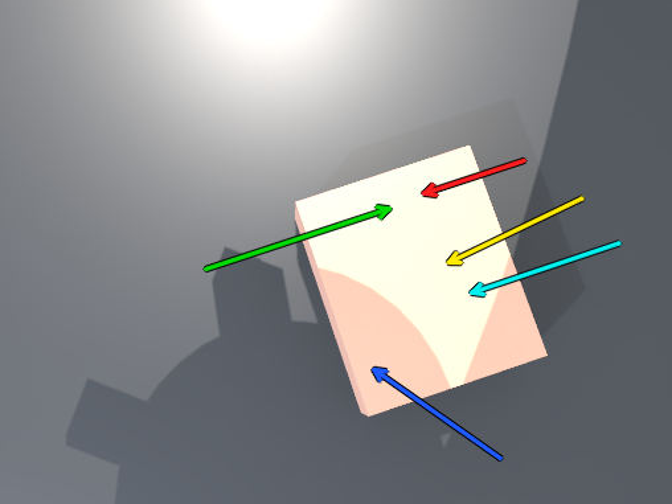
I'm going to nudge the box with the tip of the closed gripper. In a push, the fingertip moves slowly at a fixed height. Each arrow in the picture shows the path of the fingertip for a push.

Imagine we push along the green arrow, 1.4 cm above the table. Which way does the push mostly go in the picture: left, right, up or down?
right

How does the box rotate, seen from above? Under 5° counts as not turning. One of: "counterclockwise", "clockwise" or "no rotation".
clockwise
